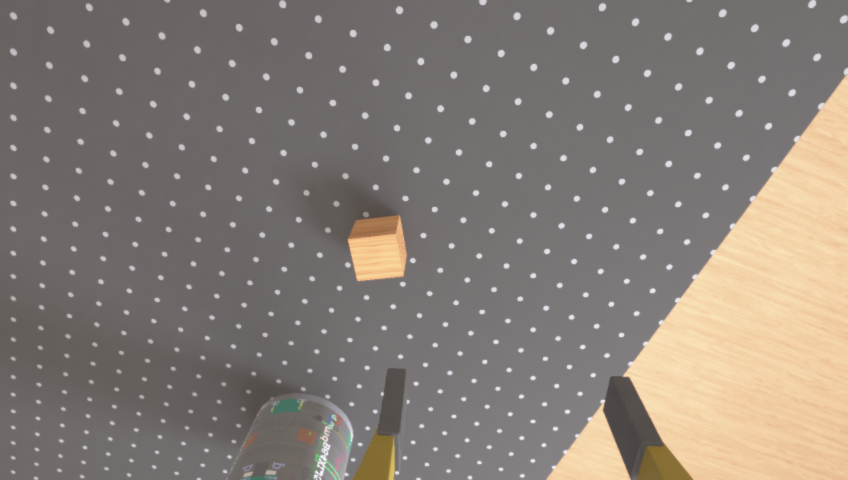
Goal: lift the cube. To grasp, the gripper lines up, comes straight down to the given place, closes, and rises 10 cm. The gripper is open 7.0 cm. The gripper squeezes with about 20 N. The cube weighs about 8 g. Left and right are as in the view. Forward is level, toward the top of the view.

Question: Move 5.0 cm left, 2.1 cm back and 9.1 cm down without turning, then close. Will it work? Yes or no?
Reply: No

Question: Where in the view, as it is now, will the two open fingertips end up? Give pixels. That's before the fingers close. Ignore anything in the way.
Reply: [327, 295] and [454, 299]

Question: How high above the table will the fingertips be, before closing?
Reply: 1.0 cm
